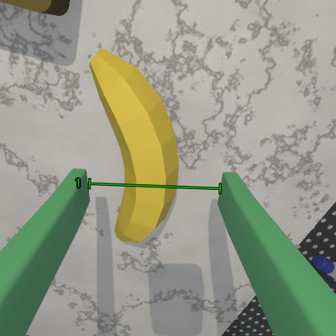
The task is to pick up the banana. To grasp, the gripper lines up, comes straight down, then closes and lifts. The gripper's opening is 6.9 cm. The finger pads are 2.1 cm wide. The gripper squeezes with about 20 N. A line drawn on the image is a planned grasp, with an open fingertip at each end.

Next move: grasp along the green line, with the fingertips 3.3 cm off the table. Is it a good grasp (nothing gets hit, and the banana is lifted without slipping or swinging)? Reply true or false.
false
